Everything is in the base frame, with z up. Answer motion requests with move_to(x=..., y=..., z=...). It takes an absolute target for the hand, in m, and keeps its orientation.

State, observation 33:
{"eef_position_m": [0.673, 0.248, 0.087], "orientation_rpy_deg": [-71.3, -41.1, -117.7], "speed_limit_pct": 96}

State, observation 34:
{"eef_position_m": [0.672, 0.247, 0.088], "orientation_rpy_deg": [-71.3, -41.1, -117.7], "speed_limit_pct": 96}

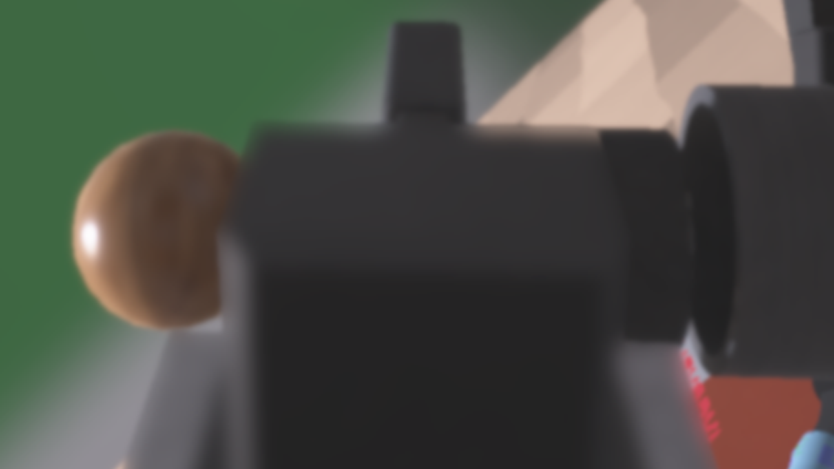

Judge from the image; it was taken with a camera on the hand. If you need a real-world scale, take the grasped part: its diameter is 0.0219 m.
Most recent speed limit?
96%
